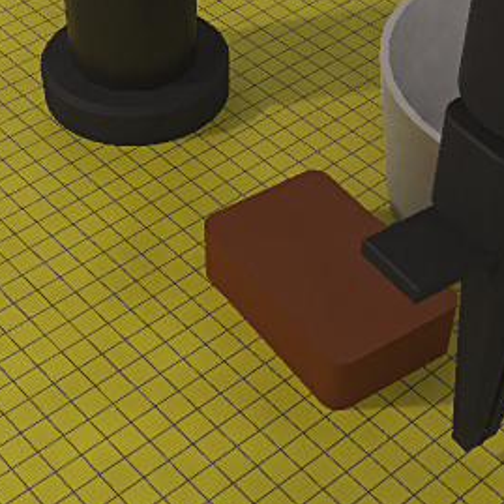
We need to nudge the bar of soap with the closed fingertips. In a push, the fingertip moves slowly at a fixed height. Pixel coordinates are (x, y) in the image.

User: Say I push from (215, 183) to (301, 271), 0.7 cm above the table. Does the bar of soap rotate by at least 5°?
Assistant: No
